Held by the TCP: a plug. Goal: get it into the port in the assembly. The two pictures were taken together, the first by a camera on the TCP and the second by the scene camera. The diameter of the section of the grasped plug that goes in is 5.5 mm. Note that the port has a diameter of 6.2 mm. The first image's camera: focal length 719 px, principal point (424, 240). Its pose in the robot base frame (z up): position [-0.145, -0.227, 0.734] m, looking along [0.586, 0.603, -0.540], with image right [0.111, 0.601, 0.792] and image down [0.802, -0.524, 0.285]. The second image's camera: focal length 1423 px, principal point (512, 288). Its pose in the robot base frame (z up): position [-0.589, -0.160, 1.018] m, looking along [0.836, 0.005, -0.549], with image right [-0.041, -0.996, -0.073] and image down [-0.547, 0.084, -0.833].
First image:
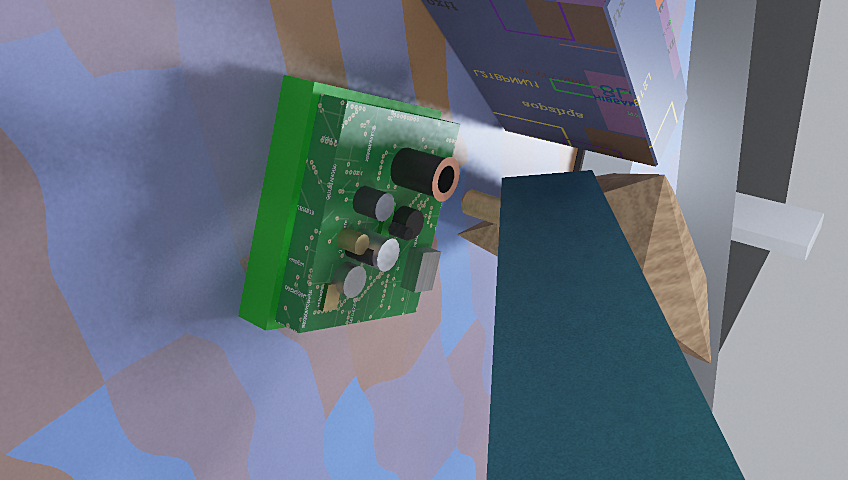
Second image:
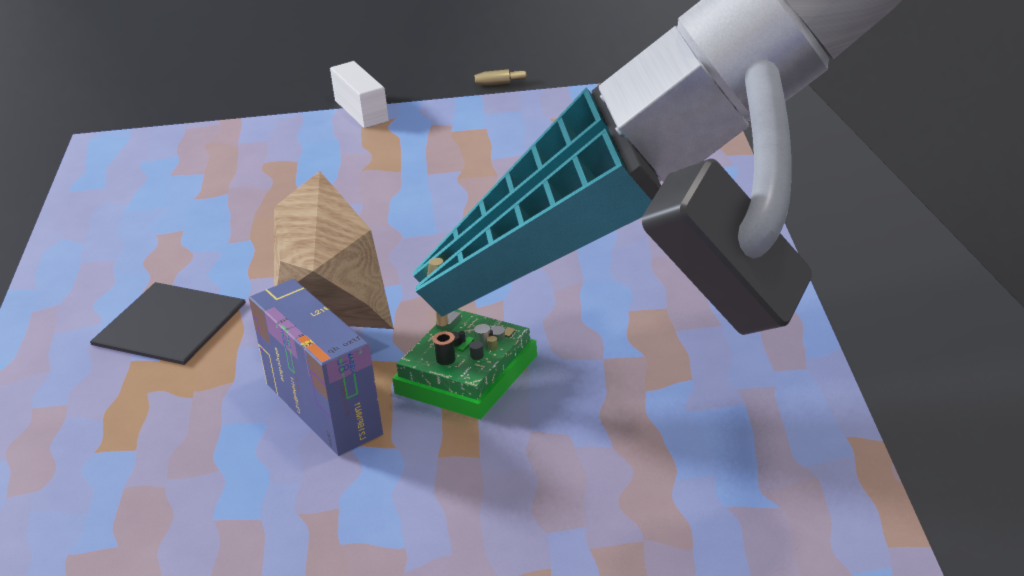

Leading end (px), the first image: (466, 200)
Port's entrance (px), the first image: (446, 179)
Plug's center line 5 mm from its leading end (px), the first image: (485, 207)
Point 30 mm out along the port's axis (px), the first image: (570, 216)
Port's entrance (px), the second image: (443, 338)
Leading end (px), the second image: (442, 323)
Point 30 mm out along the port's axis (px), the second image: (436, 282)
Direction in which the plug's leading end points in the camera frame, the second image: [0.06, 0.83, 0.55]
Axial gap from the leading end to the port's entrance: 5.1 mm
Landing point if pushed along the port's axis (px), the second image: (443, 333)
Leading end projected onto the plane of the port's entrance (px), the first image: (447, 194)

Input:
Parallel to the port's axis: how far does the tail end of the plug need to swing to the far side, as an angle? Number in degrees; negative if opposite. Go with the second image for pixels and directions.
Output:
0

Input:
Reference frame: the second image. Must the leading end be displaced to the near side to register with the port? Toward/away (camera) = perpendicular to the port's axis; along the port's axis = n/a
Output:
Yes

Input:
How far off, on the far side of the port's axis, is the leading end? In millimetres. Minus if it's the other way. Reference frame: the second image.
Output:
+3.9

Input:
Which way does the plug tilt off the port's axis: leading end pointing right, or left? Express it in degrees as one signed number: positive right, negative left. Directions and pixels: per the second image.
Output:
-1

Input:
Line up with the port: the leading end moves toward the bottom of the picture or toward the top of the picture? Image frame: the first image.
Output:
Up

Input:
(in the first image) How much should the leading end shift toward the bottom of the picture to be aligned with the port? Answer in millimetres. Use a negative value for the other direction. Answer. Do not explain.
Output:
-3.2
